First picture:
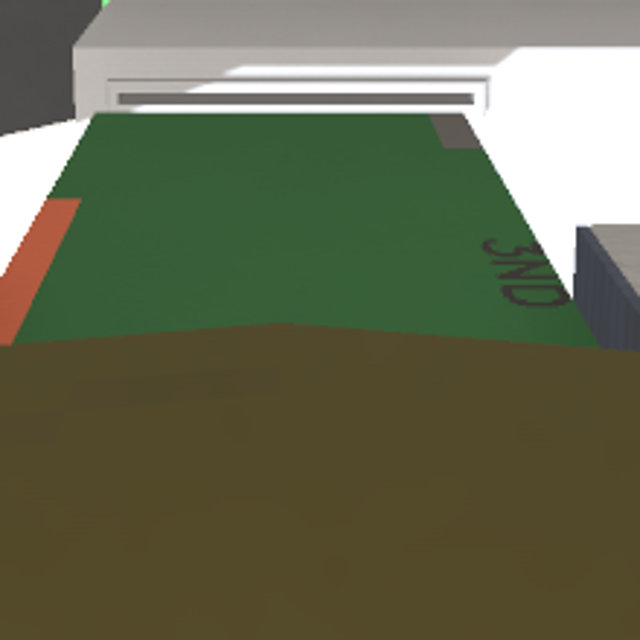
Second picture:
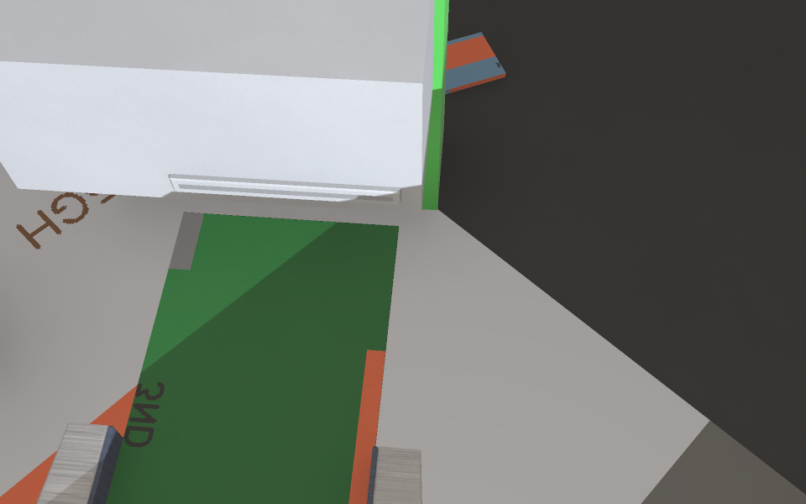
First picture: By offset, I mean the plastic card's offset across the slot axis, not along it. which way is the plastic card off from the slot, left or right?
left
